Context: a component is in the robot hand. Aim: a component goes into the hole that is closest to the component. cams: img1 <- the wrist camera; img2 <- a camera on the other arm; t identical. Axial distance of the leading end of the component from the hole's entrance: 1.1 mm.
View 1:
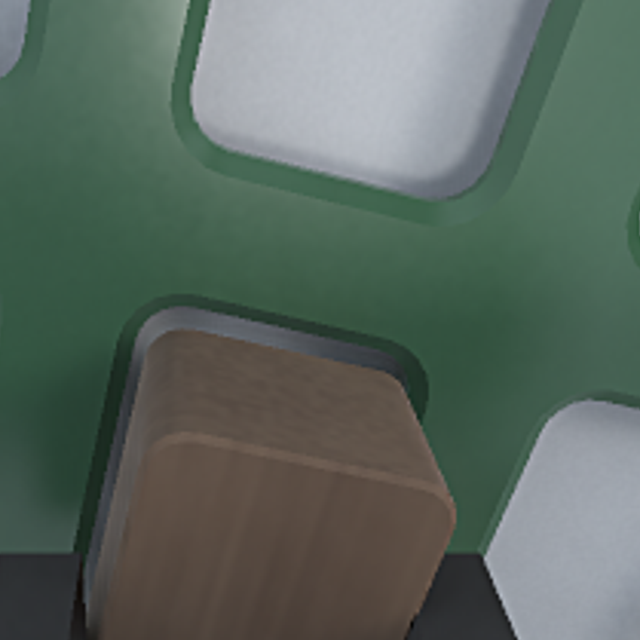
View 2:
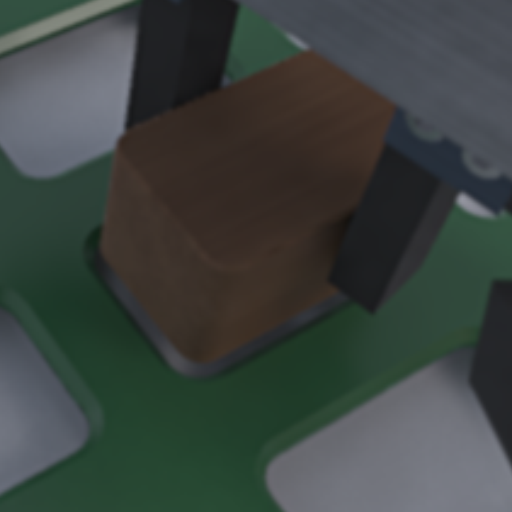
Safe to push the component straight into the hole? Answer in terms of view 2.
Yes. It's lined up and straight, so guide it straight in.
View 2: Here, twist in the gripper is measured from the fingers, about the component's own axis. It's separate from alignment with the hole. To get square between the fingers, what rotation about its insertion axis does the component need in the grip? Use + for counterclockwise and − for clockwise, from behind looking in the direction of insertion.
13.4°
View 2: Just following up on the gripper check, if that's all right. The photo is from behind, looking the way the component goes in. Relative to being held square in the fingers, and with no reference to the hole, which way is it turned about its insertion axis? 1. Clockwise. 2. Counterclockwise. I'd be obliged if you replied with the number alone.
1
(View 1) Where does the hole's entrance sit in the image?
(230, 524)
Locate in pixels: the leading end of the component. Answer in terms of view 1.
(232, 530)
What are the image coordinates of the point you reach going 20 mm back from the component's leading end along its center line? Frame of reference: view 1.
(241, 628)
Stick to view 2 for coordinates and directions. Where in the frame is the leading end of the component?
(252, 248)
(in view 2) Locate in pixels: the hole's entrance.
(250, 250)
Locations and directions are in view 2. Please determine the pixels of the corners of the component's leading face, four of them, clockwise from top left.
(95, 243), (302, 143), (406, 252), (193, 369)
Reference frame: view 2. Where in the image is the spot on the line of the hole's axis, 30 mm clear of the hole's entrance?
(289, 131)
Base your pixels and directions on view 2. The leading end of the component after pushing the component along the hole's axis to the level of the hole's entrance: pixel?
(250, 251)
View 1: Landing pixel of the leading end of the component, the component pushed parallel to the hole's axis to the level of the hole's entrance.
(232, 525)
